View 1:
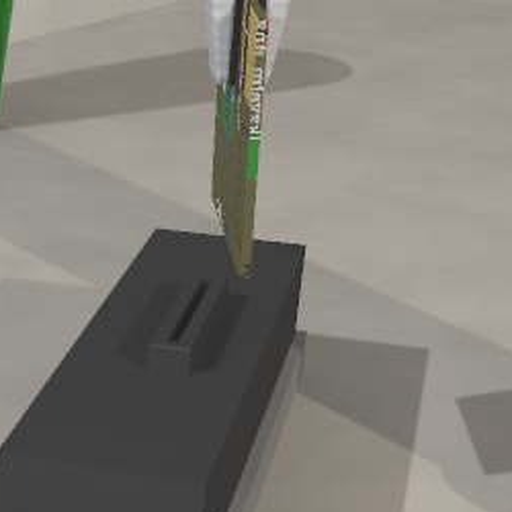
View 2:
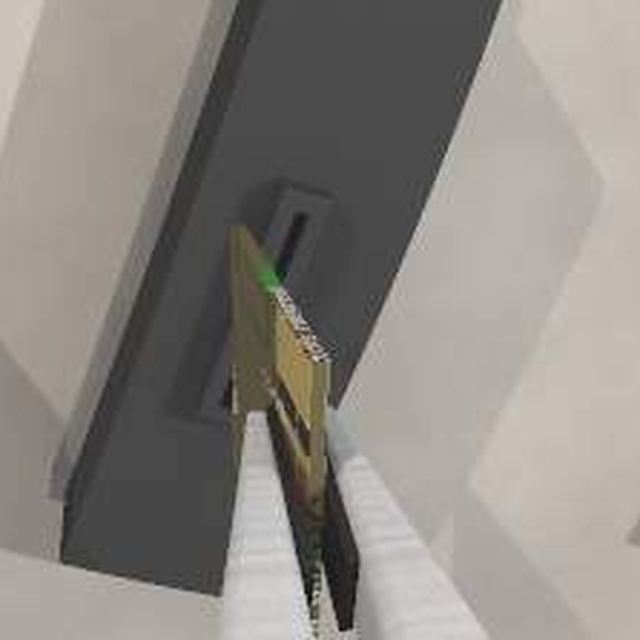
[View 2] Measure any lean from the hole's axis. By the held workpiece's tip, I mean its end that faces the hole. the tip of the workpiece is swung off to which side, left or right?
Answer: left
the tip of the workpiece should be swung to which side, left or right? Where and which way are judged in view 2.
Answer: right
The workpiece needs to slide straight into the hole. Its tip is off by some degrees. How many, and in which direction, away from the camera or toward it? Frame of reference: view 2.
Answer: 7 degrees, away from the camera.
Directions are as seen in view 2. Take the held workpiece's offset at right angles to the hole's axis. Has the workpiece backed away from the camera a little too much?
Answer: No
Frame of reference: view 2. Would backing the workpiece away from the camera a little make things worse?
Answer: No
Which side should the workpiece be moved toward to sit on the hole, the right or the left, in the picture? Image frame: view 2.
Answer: right
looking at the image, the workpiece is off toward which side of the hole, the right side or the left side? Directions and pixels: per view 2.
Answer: the left side
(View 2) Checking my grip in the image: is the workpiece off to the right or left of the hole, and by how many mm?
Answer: Left, 5 mm
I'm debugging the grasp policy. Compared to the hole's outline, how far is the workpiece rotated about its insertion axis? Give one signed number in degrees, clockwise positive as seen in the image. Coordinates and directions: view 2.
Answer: -19°
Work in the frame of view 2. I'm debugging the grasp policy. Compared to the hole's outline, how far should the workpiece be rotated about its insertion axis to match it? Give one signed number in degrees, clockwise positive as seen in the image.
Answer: 19°
